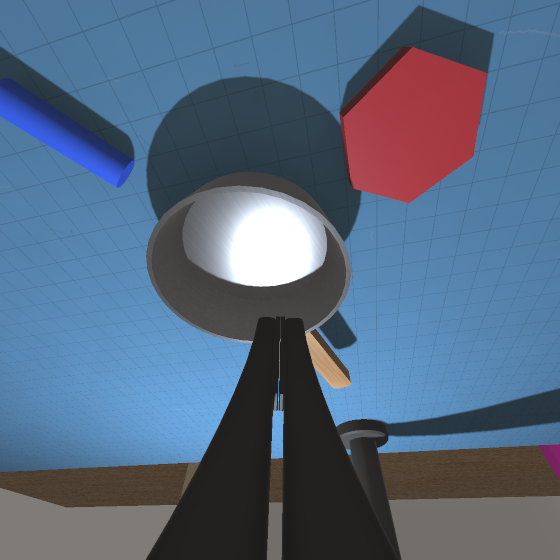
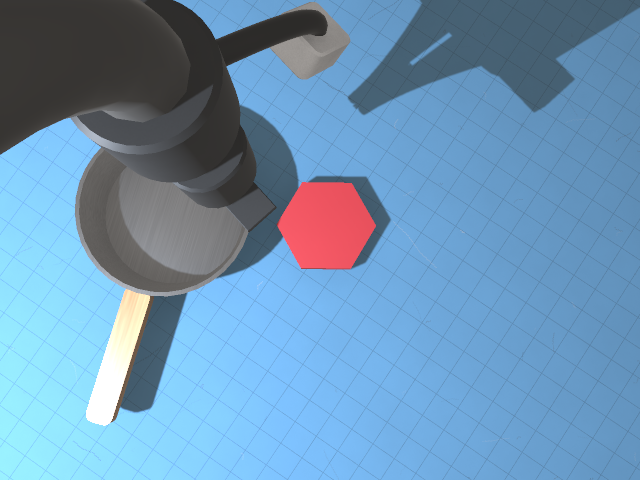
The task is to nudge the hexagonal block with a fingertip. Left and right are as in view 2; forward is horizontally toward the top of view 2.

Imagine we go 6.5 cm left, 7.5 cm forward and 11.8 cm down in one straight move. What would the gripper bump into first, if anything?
The pan
